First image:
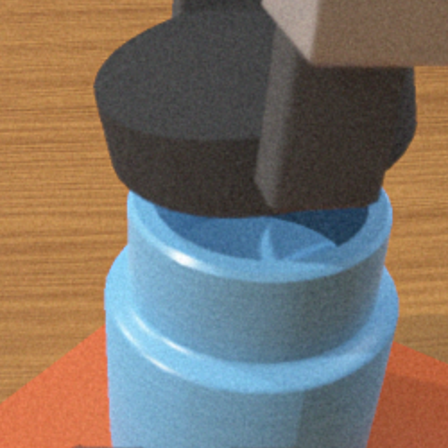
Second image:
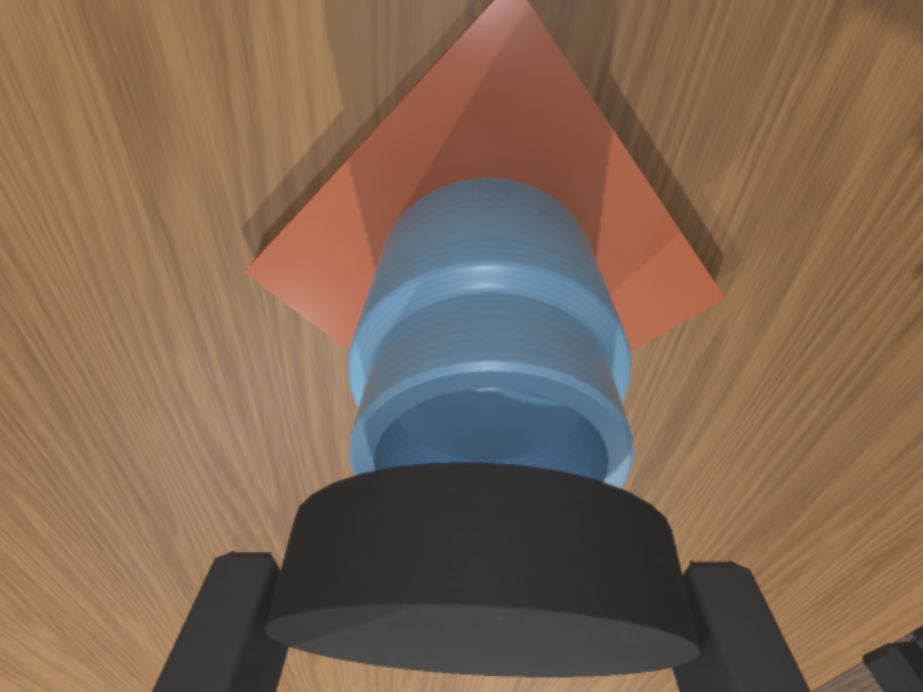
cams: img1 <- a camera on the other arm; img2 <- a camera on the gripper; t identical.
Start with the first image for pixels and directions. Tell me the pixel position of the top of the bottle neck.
[261, 194]
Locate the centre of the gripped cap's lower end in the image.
[262, 127]
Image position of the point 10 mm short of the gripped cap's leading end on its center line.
[255, 79]
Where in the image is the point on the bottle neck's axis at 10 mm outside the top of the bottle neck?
[264, 149]
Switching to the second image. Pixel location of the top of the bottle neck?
[489, 472]
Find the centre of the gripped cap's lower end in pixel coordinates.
[479, 543]
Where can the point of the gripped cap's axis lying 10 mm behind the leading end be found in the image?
[477, 614]
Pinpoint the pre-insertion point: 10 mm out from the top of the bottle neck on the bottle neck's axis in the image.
[490, 522]
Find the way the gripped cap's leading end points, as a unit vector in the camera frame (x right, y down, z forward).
[0.05, -0.77, 0.63]
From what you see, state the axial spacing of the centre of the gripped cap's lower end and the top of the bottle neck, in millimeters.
13.7
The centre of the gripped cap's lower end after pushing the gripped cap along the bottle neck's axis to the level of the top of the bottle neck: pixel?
[479, 472]
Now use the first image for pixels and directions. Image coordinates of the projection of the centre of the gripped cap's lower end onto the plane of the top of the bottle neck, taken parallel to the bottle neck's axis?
[257, 189]
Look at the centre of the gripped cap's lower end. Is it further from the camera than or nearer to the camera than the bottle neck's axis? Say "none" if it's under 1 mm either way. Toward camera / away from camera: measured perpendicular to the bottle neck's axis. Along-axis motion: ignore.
further
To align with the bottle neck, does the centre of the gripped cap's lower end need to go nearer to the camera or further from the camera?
nearer
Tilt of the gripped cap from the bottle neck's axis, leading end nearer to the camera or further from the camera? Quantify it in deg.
3° further
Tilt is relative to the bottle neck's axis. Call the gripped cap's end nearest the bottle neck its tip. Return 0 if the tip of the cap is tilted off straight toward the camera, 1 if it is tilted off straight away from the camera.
1
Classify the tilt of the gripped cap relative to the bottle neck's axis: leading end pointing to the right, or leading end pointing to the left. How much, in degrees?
11° right
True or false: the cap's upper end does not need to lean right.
false
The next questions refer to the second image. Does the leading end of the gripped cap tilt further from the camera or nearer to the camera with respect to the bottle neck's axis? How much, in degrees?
11° nearer
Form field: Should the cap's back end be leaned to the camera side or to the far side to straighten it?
The back end should be leaned 11° to the camera side.
